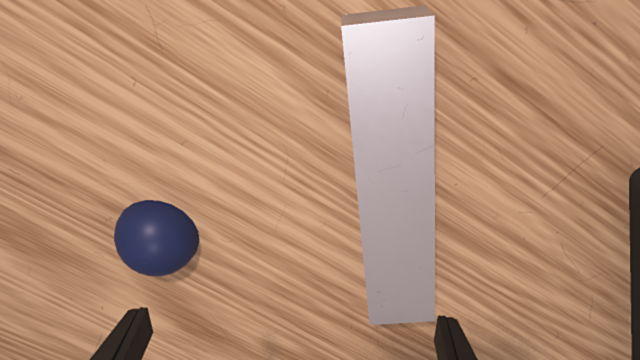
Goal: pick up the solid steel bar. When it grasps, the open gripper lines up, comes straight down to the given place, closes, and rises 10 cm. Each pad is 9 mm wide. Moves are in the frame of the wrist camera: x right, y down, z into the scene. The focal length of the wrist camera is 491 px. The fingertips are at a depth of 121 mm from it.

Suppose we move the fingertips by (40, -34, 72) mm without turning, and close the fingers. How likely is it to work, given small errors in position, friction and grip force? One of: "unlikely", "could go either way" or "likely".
likely

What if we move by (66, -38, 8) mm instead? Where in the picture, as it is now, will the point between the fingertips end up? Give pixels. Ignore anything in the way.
(547, 168)

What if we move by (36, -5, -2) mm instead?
(441, 304)

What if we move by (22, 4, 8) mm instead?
(379, 328)
